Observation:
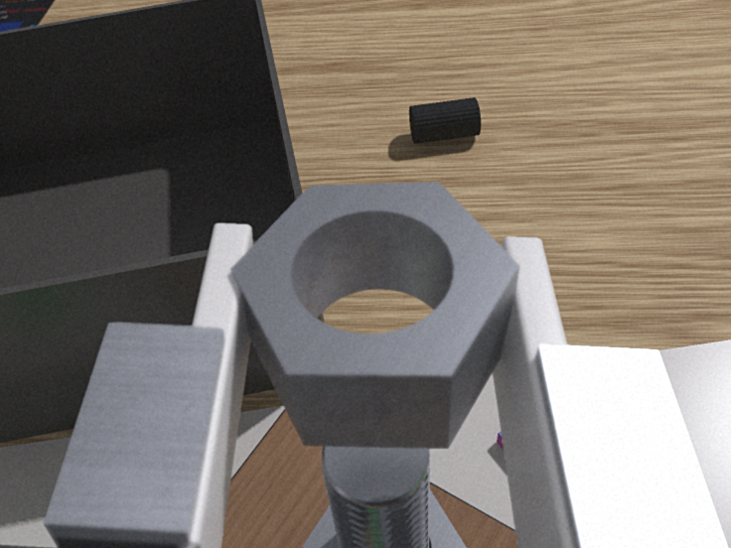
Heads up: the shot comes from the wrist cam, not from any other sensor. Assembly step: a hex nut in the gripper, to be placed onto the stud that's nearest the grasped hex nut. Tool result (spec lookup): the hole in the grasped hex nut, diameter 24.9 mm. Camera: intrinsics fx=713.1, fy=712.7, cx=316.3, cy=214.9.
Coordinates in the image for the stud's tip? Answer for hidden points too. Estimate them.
(374, 451)
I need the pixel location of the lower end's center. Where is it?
(377, 344)
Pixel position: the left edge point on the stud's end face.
(324, 455)
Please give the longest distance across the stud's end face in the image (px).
102 px
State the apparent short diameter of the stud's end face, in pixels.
95 px
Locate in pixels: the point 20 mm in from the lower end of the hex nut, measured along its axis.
(371, 269)
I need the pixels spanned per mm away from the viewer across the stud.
4.4
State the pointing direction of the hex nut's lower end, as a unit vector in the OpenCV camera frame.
[0.11, 0.71, 0.69]
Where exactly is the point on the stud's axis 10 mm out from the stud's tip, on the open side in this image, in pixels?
(372, 428)
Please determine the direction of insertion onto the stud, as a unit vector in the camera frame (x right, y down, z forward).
[0.11, 0.71, 0.69]
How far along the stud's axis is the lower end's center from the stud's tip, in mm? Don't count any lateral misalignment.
40 mm
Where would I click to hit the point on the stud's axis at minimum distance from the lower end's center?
(363, 341)
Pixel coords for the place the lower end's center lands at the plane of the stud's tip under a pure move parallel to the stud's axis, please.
(386, 455)
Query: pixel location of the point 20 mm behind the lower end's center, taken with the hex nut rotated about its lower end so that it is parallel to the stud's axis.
(371, 269)
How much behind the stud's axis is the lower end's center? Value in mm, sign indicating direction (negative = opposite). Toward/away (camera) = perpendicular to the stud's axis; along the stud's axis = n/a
-1
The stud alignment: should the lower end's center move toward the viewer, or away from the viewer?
away
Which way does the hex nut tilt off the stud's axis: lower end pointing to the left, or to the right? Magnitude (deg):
0°
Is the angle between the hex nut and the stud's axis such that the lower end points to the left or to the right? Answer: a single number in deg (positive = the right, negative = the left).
0
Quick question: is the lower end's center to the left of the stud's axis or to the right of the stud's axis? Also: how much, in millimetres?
right, 2 mm
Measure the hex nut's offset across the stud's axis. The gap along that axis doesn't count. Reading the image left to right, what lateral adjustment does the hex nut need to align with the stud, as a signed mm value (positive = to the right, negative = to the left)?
-2 mm
